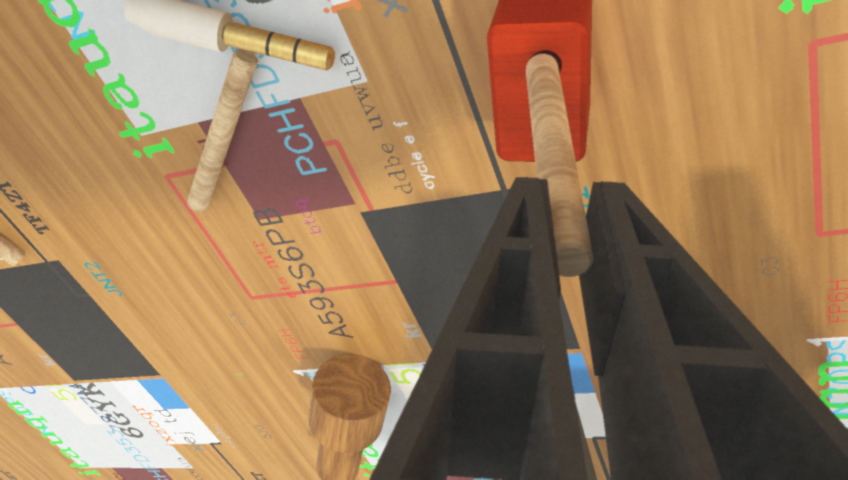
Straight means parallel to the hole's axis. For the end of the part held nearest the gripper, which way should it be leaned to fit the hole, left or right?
left
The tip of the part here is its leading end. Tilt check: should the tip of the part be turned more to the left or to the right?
right
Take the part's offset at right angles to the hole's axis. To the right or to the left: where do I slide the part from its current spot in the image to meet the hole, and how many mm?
To the right, 0.7 mm
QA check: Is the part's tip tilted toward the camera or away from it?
The tip is tilted 4° away from the camera.
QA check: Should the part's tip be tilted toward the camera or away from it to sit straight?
The tip should be tilted 4° toward the camera.
